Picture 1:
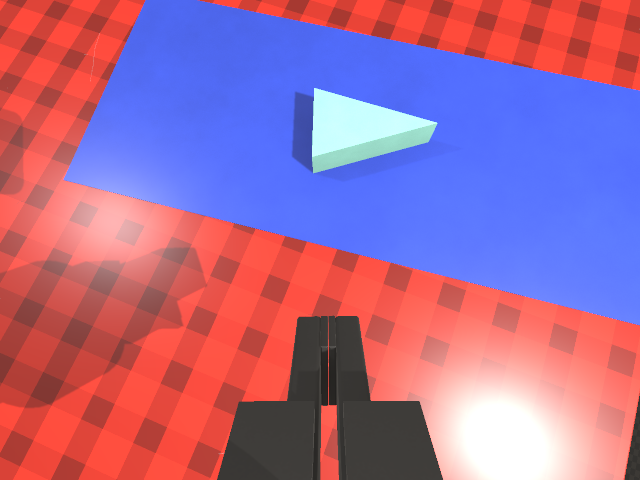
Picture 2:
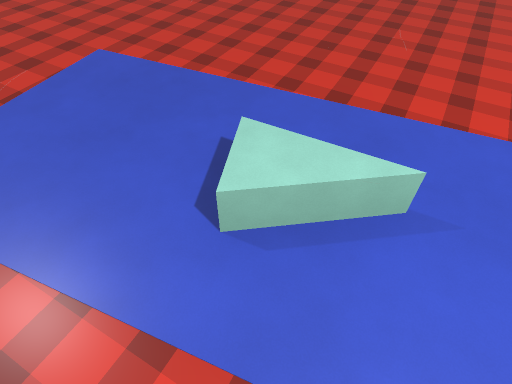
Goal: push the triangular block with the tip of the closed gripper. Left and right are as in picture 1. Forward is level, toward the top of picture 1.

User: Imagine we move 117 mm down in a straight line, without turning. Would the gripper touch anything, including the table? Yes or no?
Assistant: No
